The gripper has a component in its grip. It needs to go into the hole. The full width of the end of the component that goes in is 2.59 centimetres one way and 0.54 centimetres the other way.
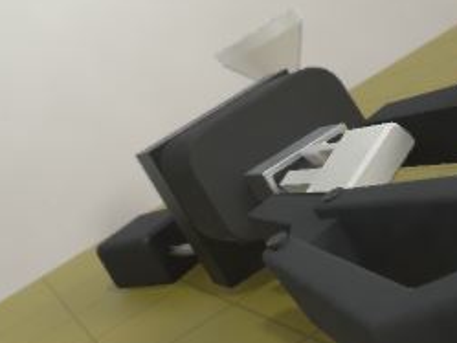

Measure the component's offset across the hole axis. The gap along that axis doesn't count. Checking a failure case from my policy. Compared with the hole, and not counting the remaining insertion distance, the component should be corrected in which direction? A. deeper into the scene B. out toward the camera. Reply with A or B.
A

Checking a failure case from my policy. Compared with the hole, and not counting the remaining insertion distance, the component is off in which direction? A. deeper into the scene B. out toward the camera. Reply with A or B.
B

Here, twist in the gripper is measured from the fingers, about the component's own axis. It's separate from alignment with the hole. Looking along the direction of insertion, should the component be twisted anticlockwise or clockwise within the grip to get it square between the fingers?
clockwise

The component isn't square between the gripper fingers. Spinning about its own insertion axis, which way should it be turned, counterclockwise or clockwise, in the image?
clockwise

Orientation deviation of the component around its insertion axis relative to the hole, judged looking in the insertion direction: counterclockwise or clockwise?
counterclockwise

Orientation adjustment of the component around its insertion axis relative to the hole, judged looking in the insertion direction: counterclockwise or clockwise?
clockwise

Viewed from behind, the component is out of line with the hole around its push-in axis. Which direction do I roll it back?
Clockwise

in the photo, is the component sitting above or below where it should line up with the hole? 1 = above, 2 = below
2
